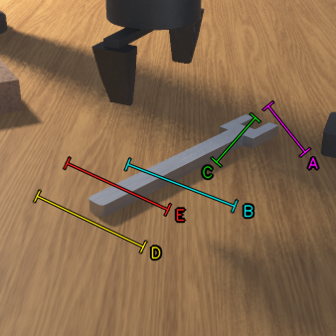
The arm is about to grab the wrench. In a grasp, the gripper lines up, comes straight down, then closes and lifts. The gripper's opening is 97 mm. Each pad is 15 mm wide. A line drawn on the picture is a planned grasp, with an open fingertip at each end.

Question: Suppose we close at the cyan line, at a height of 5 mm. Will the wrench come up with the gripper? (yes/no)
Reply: yes
